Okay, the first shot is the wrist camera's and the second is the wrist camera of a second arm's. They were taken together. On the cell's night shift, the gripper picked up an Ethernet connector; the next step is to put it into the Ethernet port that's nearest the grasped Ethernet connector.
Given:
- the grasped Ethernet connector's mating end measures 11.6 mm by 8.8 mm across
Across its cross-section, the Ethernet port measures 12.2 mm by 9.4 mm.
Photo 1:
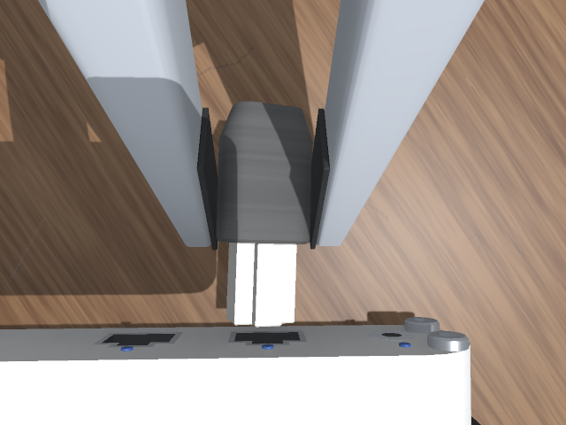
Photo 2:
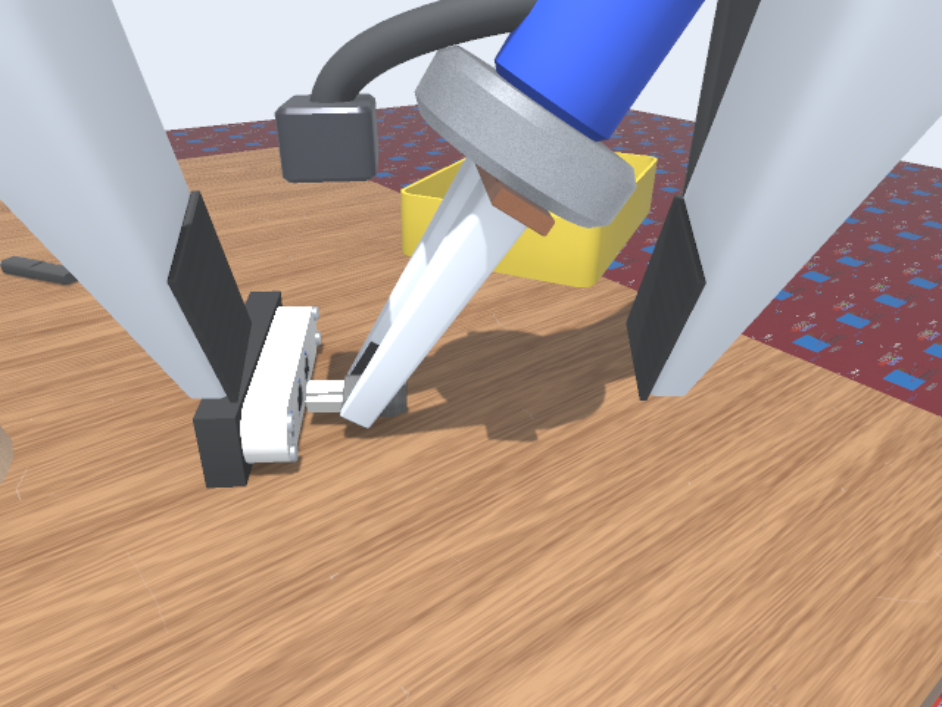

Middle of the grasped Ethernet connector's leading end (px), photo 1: (259, 320)
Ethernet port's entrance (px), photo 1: (267, 336)
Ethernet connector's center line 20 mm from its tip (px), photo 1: (263, 216)
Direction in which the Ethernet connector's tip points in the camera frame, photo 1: [-0.03, 1.00, -0.03]
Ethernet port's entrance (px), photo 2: (300, 398)
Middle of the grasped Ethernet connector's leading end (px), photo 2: (308, 396)
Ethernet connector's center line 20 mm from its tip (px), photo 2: (356, 396)
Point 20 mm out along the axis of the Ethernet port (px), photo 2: (349, 397)
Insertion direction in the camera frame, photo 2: [-1.00, 0.02, -0.09]
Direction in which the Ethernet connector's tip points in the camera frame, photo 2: [-1.00, 0.01, -0.06]
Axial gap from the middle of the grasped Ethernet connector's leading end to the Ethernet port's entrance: 3.0 mm
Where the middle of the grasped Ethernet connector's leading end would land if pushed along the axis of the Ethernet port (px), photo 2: (300, 396)
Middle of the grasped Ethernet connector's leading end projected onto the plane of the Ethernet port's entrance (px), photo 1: (259, 336)

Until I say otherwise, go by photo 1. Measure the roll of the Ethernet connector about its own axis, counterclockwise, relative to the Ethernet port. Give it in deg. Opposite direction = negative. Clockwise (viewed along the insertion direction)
17

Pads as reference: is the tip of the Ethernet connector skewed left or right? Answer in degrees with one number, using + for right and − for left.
-2

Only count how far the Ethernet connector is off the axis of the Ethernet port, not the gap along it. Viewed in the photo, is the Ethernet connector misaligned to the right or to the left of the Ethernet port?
Left

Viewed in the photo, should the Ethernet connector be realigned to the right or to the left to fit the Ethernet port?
Right

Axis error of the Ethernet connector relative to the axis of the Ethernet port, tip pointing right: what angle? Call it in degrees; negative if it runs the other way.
-2

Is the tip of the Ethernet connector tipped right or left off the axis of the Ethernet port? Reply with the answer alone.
Left
